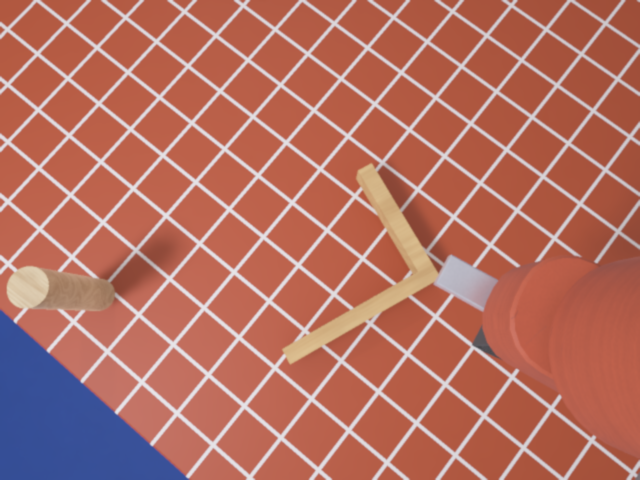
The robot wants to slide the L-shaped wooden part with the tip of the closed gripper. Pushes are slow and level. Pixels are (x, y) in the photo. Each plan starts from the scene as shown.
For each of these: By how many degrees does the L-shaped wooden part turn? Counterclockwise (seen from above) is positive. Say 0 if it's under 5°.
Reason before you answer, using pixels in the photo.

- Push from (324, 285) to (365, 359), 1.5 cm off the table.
Center of mass: (374, 273)
Looking along the push, its line passes 4.6 cm right of the center of mass.
Pushing on the right turns it counterclockwise.
Answer: 28

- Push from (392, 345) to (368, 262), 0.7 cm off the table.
Center of mass: (374, 273)
Looking along the push, its line passes 0.1 cm left of the center of mass.
That leaves almost no lever to turn it.
Answer: 0

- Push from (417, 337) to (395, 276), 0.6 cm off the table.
Center of mass: (374, 273)
Looking along the push, its line passes 2.0 cm right of the center of mass.
Pushing on the right turns it counterclockwise.
Answer: 14

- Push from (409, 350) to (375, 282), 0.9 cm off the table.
Center of mass: (374, 273)
Looking along the push, its line passes 0.2 cm left of the center of mass.
That leaves almost no lever to turn it.
Answer: 0

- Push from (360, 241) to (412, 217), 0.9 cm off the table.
Center of mass: (374, 273)
Looking along the push, its line passes 3.4 cm left of the center of mass.
Pushing on the left turns it clockwise.
Answer: -12

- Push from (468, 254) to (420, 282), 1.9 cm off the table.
Center of mass: (374, 273)
Looking along the push, its line passes 2.8 cm left of the center of mass.
Pushing on the left turns it clockwise.
Answer: -11

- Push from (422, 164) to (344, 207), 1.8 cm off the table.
Center of mass: (374, 273)
Looking along the push, its line passes 6.9 cm right of the center of mass.
Pushing on the right turns it counterclockwise.
Answer: 24

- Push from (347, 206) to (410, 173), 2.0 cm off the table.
Center of mass: (374, 273)
Looking along the push, its line passes 6.7 cm left of the center of mass.
Pushing on the left turns it clockwise.
Answer: -26
